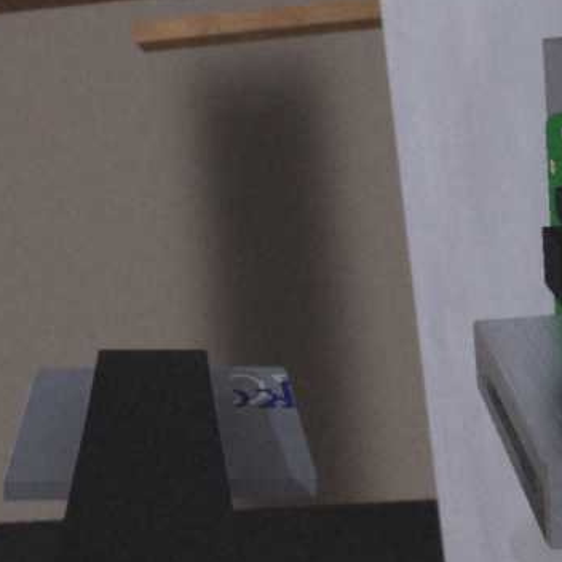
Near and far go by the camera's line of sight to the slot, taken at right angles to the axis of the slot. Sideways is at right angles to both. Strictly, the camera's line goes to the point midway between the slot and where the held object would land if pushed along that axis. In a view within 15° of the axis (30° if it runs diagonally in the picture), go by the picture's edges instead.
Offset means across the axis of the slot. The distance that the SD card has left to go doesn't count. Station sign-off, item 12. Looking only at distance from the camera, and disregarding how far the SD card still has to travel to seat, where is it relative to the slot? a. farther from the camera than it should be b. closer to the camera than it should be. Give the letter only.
a

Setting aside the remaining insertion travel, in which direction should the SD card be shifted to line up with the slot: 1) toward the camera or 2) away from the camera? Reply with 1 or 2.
1

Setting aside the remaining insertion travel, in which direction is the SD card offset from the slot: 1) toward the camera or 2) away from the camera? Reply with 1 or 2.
2

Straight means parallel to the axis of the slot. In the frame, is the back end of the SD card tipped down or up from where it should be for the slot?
up

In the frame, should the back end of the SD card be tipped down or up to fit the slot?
down

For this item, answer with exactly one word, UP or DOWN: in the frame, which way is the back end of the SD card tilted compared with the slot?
UP

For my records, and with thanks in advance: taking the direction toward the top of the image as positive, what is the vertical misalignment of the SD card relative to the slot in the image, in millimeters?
+0.7 mm

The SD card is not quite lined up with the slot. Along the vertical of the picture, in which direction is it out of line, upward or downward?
Upward

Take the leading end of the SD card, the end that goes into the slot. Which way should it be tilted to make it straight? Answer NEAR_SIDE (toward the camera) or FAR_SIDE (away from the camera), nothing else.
NEAR_SIDE

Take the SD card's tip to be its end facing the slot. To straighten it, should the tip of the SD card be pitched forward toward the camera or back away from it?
The tip should be pitched forward toward the camera.

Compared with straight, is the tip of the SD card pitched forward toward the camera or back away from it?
The tip is pitched back away from the camera.
